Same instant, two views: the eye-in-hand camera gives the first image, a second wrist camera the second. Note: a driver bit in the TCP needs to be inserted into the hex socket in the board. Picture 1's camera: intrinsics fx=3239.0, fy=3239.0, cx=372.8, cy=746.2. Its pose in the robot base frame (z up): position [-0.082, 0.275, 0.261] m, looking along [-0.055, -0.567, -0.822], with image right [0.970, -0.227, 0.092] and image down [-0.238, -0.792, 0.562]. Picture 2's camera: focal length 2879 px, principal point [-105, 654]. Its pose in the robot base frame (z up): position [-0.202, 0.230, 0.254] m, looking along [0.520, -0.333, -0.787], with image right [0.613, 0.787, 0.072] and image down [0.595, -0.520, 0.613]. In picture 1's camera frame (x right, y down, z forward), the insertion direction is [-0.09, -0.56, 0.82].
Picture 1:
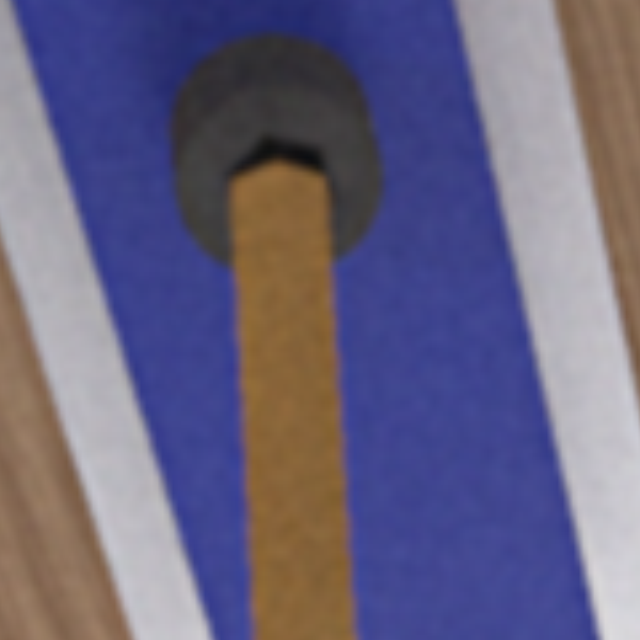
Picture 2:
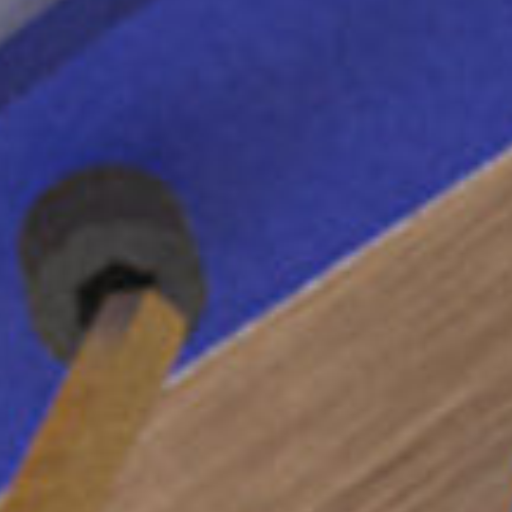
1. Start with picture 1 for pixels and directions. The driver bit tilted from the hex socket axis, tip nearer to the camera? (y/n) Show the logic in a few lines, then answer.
Tip at [278, 191]
30 mm back along its center line: [301, 587]
If it were straight, that would be at [313, 411]
The difference has a component of 201.8 px further from the camera
At about 14.61 px/mm, that's 201.8 / 14.61 = 13.8 mm
Its rear end leans asin(13.8 / 30) = 27° that way, so its tip points nearer to the camera
Answer: yes

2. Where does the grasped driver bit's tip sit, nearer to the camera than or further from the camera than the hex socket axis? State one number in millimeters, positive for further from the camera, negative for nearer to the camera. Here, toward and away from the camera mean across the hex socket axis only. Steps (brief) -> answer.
Picture 1: tip at [278, 191], hex socket at [280, 187]
Picture 2: tip at [146, 320], hex socket at [119, 302]
Let g be the gap along the axis, d the offset away from picture 1's camera, and s the offset to the right in picture 1
s ≈ -0.2 mm
In picture 1 it looks 0.3 mm out along the axis: 0.42 g + 0.91 d = 0.3
In picture 2 it looks 1.7 mm across the axis (right is positive): -0.96 d + 0.3 s = 1.7
Solving: g = 4.7 mm, d = -1.8 mm
Answer: -1.8

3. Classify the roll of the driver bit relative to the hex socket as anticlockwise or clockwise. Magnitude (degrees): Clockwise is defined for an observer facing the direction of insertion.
clockwise, 12°

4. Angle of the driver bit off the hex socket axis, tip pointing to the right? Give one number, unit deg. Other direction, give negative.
5
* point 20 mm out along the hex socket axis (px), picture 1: [302, 323]
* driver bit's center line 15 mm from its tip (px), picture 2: [81, 449]
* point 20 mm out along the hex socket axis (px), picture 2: [156, 445]
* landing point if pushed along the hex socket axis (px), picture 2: [138, 289]
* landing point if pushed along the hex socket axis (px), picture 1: [273, 163]
